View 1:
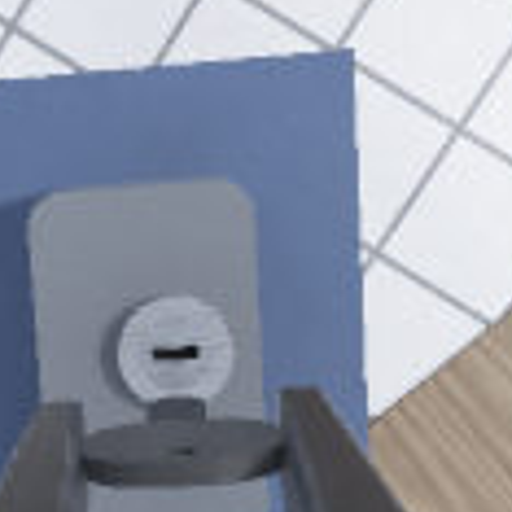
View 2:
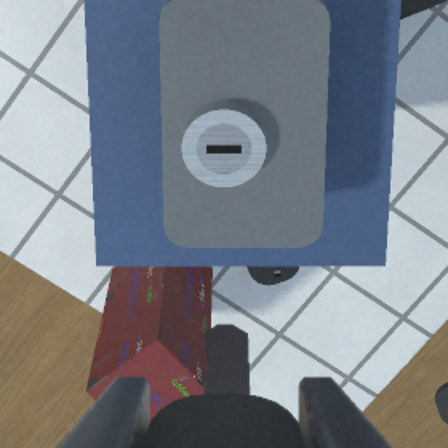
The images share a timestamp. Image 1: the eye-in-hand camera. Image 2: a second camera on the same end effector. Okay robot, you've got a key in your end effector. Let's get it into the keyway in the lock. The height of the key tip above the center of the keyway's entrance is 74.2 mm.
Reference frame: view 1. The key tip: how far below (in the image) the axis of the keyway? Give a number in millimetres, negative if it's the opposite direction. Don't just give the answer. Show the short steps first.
Leading end at (177, 403), keyway at (175, 353)
Gap along the axis ≈ 74.2 mm
Pushed straight in, it lands at (173, 333)
Its miss has a component of 19.9 px toward the top of the picture
Scale that way ≈ 4.99 px/mm
Offset = 19.9 / 4.99 = 4.0 mm
Answer: -4.0

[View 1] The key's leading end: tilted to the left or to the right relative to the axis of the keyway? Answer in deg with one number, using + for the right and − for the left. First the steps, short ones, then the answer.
Leading end at (177, 403)
30 mm back along its center line: (181, 446)
If it were straight, that would be at (180, 447)
The difference has a component of 0.8 px to the right
At about 7.88 px/mm, that's 0.8 / 7.88 = 0.1 mm
Its rear end leans asin(0.1 / 30) = 0° that way
Answer: 0
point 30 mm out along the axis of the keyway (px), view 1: (177, 379)
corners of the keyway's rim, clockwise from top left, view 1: (151, 348), (199, 345), (199, 359), (152, 362)
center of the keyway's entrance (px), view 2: (223, 149)
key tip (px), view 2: (224, 328)
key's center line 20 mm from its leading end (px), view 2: (224, 399)
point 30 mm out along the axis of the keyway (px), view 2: (223, 201)
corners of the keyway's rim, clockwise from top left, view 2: (206, 144), (241, 144), (241, 153), (206, 153)
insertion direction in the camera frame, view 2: [0.00, -0.29, 0.96]
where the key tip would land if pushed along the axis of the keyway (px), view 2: (224, 162)
